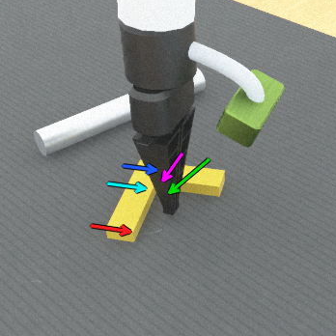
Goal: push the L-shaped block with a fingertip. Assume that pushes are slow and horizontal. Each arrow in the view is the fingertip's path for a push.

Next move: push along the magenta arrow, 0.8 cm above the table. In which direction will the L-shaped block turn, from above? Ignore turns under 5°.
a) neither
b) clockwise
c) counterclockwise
a
